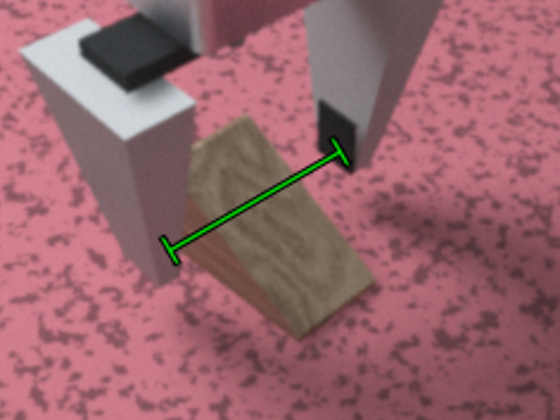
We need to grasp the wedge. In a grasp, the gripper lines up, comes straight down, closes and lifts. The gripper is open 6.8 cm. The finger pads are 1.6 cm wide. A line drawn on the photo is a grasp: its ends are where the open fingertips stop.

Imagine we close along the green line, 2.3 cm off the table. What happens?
It's held firmly, and lifts cleanly.
